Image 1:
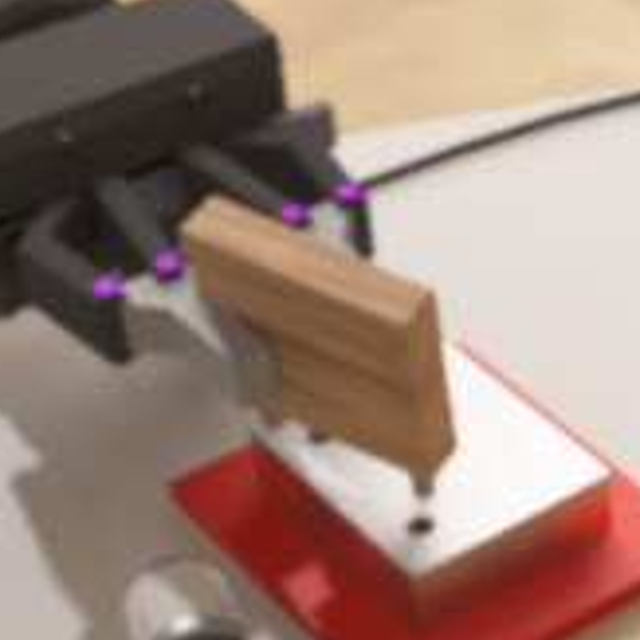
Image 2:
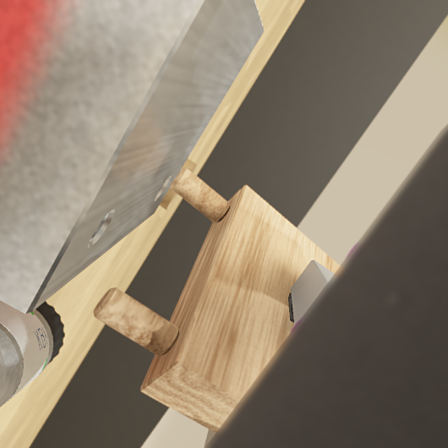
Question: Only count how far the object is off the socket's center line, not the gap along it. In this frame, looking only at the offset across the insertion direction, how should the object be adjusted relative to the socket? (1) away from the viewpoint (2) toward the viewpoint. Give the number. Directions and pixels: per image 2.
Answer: 1
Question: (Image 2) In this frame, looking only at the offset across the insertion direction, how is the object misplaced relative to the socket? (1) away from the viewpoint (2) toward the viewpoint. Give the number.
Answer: 2
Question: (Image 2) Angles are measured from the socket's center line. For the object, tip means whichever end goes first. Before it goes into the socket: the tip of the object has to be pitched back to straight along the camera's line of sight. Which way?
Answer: Away from the lens
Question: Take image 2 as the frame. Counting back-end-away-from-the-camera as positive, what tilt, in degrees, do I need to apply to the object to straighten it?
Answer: -11 degrees
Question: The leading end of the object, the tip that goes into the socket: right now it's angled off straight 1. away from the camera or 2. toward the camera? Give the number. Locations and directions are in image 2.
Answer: 2
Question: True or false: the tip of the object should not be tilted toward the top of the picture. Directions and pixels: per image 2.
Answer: True
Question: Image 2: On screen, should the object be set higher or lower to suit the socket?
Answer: higher
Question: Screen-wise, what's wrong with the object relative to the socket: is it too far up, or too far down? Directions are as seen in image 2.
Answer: It's too far down on the screen.
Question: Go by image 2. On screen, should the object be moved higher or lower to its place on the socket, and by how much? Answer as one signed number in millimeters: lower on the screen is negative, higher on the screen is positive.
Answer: +3.4 mm
